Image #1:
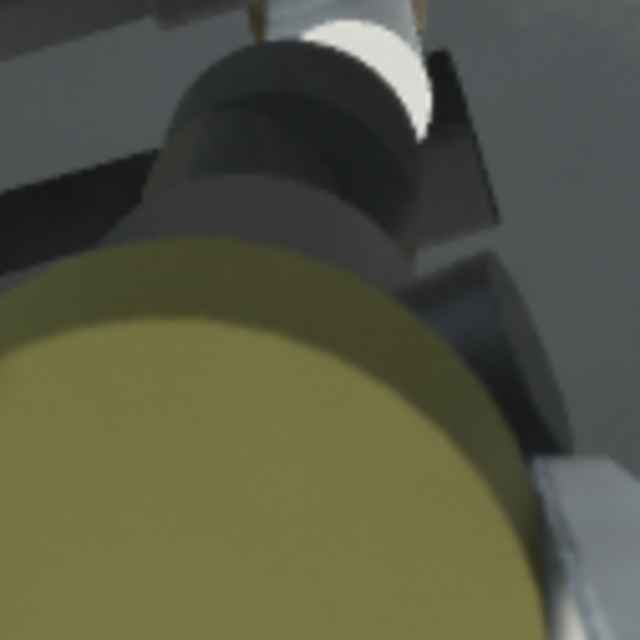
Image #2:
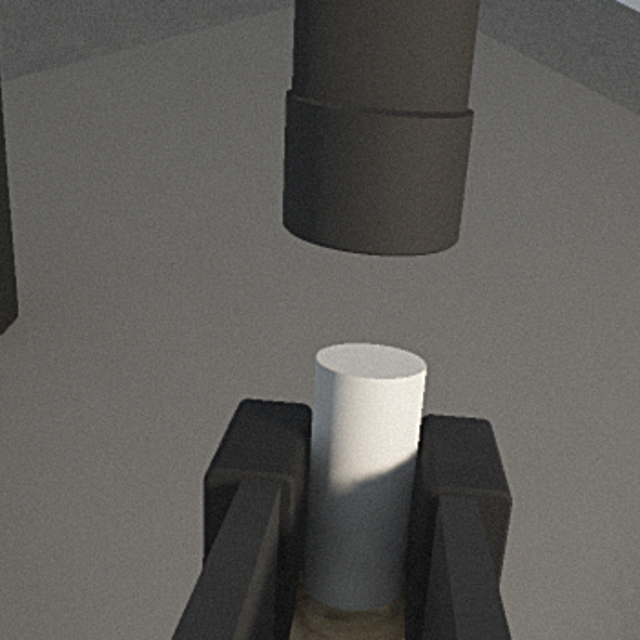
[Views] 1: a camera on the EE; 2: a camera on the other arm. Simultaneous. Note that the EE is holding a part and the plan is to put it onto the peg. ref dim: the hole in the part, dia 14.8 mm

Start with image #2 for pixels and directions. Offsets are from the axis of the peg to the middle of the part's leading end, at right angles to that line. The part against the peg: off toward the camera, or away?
toward the camera
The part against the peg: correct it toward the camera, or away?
away
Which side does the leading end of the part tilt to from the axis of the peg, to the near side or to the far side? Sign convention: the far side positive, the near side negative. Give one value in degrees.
5
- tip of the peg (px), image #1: (348, 102)
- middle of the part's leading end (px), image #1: (292, 165)
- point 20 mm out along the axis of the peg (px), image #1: (356, 177)
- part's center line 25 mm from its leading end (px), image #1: (265, 288)
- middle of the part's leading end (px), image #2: (371, 230)
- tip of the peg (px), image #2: (371, 360)
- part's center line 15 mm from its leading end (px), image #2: (382, 89)
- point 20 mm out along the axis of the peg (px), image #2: (385, 197)
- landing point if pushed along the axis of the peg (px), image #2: (360, 371)
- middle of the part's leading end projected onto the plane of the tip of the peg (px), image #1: (290, 103)
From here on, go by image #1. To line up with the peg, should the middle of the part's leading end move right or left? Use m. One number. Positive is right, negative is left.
0.0048
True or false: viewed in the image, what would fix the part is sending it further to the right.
True
